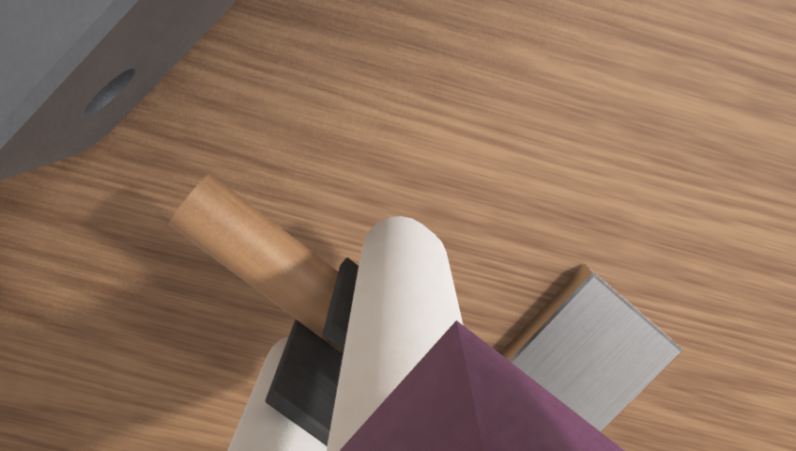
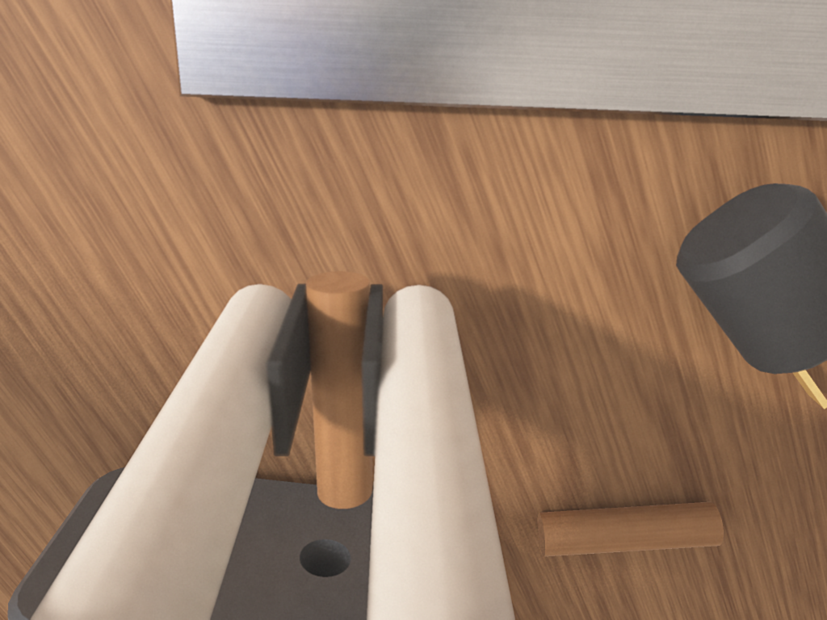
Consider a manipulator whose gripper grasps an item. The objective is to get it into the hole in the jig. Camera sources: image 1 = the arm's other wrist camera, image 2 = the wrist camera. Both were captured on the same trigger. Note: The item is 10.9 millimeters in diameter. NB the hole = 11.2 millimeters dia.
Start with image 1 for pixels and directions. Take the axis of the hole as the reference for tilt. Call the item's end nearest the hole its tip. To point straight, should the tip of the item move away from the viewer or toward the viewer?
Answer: toward
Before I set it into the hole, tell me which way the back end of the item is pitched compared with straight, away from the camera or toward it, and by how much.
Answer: Toward the camera by 2.6°
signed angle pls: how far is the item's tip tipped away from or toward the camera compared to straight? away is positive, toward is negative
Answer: +2.6°
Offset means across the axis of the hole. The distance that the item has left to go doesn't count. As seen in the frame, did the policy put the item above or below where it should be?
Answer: Below
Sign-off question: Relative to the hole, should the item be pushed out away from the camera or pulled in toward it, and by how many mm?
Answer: Out away from the camera, 3.0 mm
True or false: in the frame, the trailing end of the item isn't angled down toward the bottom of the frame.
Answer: True
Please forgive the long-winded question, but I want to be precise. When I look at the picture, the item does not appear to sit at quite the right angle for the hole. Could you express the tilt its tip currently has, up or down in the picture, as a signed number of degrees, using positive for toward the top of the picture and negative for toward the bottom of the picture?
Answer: -6.7°
